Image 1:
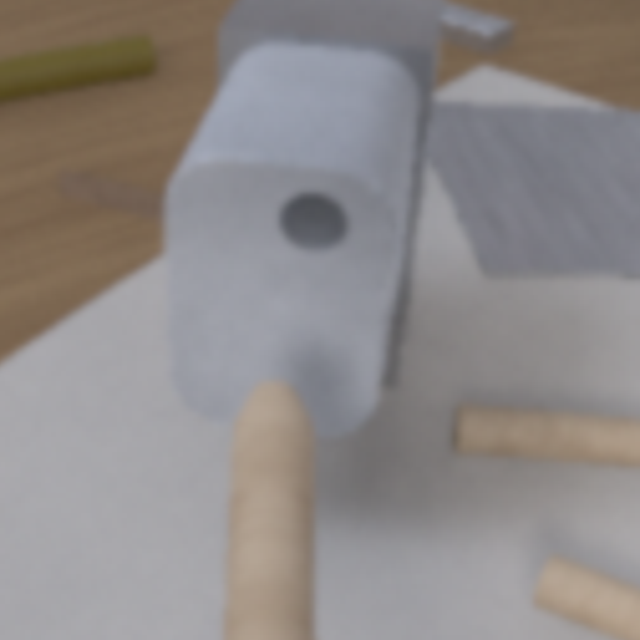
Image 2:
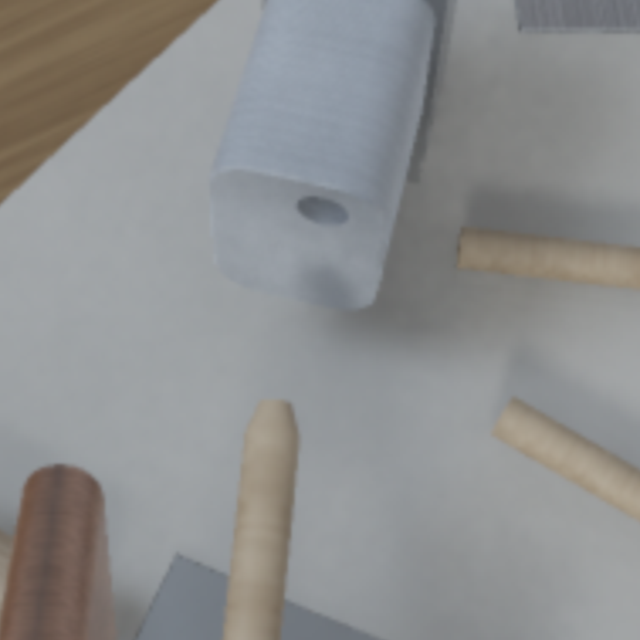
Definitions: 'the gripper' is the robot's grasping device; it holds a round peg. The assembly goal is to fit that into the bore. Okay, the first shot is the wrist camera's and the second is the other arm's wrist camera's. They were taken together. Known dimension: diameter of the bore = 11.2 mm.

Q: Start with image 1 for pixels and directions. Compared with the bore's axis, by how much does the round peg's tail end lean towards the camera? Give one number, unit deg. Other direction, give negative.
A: -5

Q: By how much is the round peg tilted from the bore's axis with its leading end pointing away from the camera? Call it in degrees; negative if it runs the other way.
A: -5

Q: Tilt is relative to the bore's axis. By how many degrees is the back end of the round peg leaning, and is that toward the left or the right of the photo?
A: 10°, toward the right.

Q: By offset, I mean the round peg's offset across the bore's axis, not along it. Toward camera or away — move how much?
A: 5 mm toward the camera.

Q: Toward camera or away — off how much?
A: 5 mm away from the camera.

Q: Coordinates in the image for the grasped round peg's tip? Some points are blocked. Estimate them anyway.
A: [274, 397]

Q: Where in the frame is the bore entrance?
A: [313, 222]

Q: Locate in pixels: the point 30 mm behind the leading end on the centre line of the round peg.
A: [271, 566]

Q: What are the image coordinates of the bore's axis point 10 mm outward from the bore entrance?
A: [304, 252]

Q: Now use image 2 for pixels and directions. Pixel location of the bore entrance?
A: [322, 211]

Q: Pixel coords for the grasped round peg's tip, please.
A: [275, 403]

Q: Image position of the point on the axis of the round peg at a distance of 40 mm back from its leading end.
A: [255, 604]

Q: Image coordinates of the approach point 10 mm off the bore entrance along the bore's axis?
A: [311, 253]

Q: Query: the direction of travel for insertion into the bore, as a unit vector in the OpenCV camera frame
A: [0.25, -0.85, 0.47]

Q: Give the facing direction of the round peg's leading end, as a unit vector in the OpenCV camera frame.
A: [0.10, -0.92, 0.37]

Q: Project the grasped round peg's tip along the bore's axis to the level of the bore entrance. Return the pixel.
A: [324, 224]

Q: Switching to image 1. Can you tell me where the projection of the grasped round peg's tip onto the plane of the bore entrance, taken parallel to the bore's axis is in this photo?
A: [315, 250]

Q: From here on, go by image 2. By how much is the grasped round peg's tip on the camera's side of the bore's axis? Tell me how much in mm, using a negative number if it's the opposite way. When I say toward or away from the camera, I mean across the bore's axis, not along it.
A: -5

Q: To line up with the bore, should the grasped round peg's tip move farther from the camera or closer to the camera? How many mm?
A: closer, 5 mm

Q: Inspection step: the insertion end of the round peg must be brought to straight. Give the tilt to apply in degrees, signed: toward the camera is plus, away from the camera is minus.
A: -6°

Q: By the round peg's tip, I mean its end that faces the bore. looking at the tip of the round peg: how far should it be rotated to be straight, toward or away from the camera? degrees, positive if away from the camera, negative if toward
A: +6°
